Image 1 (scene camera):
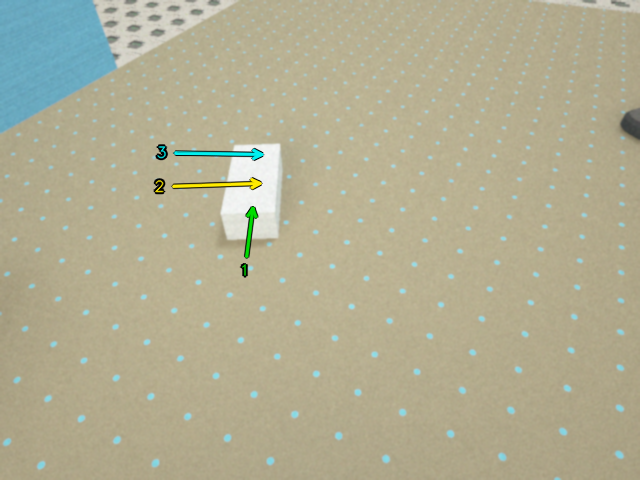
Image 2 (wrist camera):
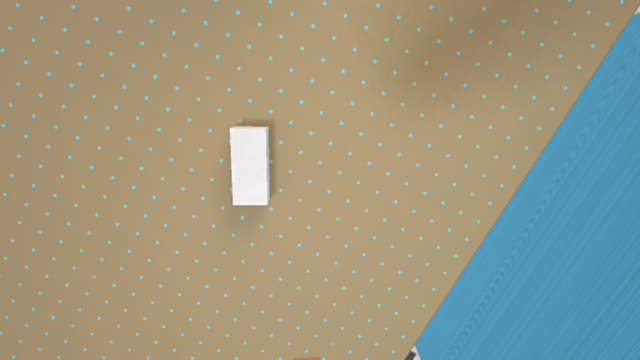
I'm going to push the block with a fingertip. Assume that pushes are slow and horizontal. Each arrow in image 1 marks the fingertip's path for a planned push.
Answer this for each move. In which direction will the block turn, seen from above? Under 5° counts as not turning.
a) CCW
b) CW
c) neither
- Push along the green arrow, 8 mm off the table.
c
